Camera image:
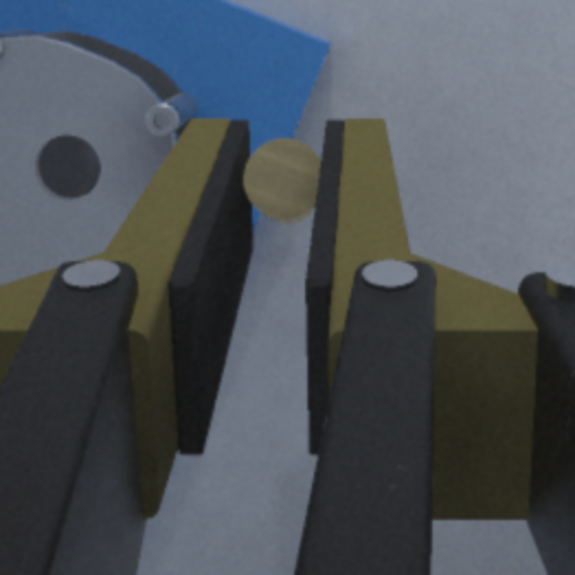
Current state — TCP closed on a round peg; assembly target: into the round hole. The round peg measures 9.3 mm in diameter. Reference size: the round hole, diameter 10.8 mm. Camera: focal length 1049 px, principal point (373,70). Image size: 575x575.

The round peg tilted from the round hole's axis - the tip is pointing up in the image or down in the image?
down

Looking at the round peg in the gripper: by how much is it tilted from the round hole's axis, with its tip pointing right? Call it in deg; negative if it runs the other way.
-4

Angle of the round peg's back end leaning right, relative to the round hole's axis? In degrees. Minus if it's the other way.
4

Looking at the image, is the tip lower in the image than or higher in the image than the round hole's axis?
lower

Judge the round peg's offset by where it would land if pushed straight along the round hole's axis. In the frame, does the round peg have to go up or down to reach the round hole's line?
It has to go up in the frame.

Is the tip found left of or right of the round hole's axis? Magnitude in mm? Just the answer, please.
36 mm right

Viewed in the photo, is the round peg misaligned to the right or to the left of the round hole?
Right

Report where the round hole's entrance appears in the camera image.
(67,167)

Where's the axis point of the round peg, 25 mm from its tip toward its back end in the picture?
(286,188)

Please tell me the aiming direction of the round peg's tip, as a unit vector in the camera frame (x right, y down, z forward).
[-0.07, 0.16, 0.99]

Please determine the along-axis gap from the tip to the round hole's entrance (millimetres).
1

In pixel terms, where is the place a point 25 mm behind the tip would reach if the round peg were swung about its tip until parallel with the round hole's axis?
(275,231)

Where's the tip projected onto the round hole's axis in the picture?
(65,169)

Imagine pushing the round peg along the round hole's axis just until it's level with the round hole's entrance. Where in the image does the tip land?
(288,194)
